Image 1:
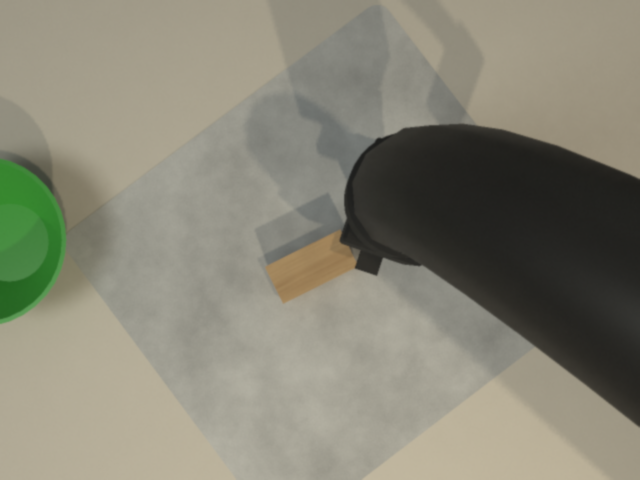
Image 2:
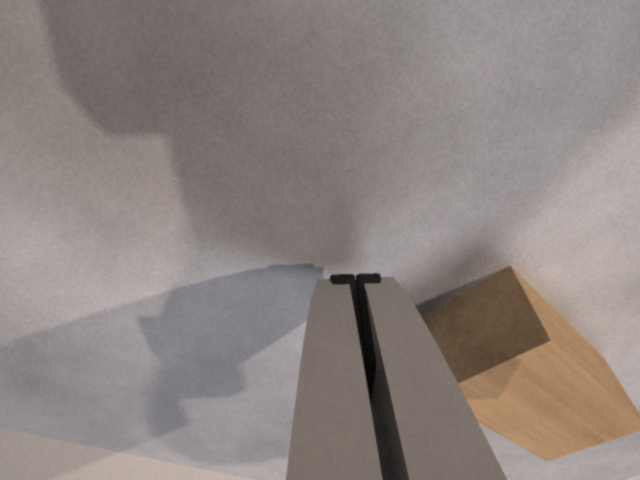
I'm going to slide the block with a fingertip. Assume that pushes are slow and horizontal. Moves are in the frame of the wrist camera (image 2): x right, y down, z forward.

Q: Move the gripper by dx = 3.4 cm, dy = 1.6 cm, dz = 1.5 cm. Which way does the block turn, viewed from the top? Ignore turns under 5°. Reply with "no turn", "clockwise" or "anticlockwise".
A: no turn

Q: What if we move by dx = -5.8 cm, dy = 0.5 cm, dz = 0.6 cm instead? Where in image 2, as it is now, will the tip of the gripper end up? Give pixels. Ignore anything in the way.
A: (129, 315)

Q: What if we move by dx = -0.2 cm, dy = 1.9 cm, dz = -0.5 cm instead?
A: (347, 380)

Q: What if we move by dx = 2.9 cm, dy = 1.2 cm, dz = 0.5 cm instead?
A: (462, 344)

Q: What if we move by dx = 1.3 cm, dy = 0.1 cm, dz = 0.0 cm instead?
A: (406, 304)
